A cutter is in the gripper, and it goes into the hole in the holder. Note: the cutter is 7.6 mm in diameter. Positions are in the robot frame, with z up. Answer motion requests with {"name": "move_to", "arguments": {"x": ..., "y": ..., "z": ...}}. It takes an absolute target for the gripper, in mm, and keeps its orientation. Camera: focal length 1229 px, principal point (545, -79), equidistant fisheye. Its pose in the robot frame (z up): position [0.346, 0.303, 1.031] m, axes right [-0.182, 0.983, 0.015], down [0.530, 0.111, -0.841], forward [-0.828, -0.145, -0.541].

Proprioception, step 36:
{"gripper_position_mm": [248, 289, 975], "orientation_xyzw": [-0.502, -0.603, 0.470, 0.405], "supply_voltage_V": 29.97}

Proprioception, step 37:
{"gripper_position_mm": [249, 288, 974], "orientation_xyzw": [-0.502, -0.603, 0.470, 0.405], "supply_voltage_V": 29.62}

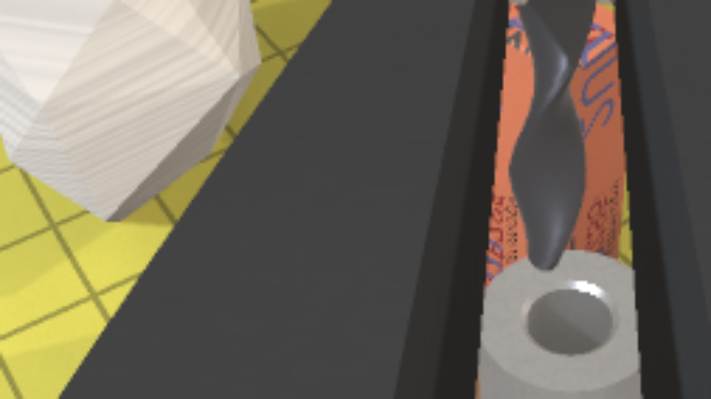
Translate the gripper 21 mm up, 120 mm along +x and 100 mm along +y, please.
{"name": "move_to", "arguments": {"x": 369, "y": 388, "z": 995}}

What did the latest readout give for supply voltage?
29.62 V

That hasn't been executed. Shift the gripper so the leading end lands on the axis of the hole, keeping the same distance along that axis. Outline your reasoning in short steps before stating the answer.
Now at [249, 288, 974]
Move by [-1, 3, 0]
x: 249 - 1 = 248
y: 288 + 3 = 291
z: 974 + 0 = 974
So: {"name": "move_to", "arguments": {"x": 248, "y": 291, "z": 974}}
